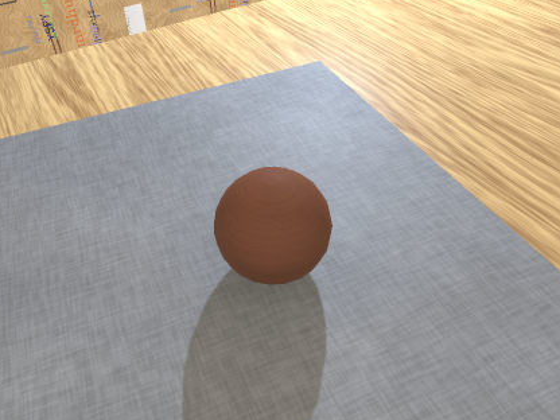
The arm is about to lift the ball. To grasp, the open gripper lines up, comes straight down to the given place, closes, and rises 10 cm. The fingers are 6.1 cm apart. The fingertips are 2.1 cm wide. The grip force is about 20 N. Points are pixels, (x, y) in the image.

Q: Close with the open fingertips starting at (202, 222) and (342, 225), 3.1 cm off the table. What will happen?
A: It's held firmly, and lifts cleanly.
